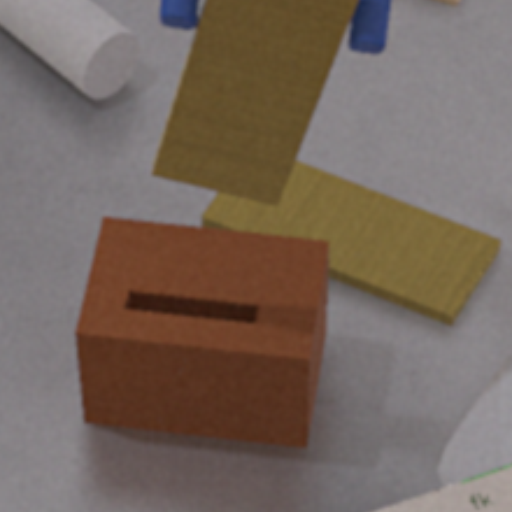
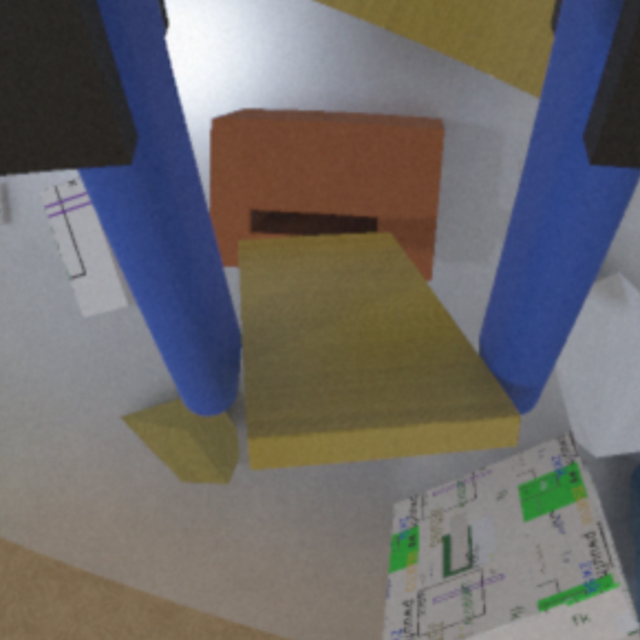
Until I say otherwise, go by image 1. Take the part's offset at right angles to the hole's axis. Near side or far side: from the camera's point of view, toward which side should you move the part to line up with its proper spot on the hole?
Near side
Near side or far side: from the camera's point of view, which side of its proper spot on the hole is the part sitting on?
Far side
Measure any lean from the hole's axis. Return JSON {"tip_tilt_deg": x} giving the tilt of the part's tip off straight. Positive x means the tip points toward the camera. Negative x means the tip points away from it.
{"tip_tilt_deg": -4}
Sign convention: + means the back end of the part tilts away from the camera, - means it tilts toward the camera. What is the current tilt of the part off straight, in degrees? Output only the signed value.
-4
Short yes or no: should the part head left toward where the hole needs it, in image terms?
Yes
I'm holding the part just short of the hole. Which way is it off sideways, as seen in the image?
Right.
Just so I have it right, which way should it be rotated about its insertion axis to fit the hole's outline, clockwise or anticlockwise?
Clockwise
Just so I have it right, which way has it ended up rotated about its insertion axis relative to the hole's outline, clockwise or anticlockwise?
Anticlockwise
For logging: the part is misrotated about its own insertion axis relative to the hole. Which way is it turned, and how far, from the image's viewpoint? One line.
counterclockwise 3 degrees
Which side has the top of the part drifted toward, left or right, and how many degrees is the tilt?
Right, 14°
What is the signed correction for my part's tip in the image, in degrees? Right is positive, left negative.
14°
